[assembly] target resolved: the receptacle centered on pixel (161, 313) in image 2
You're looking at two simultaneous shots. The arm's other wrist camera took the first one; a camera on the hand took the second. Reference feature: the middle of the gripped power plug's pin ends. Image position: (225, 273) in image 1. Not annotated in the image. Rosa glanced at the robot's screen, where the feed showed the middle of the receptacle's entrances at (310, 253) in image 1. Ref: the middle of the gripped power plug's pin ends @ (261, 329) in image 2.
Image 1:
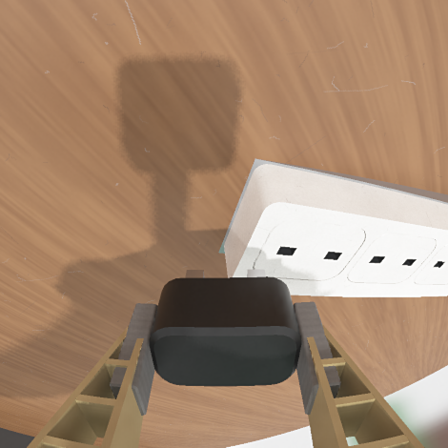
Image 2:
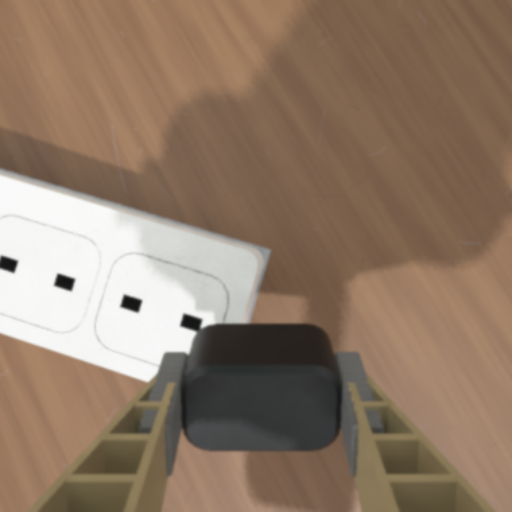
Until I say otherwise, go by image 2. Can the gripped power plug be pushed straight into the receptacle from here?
No. Swing the gripped power plug's rear end 4.8° to the left and 18.0° toward the top of the picture, pivoting on its tip. Roll it 15.6° clockwise, as seen from its rear end. Move the gripped power plug 35.3 mm to the left and 3.4 mm toward the top of the picture. Then push it straight in.
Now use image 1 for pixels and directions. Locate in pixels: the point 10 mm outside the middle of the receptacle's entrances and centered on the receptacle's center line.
(317, 273)
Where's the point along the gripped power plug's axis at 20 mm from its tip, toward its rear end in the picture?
(225, 309)
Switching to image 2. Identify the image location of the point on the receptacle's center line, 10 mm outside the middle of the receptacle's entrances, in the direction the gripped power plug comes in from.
(152, 317)
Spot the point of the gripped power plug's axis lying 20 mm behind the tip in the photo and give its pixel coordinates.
(261, 362)
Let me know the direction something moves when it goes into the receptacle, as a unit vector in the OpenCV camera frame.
[0.09, 0.08, 0.99]
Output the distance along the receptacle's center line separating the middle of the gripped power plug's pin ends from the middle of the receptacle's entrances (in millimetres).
8.3 mm
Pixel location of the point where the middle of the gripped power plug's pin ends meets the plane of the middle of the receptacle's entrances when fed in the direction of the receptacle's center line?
(263, 324)
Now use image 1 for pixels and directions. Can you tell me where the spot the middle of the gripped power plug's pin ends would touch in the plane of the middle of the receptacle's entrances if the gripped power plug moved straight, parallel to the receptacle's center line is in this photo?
(223, 256)
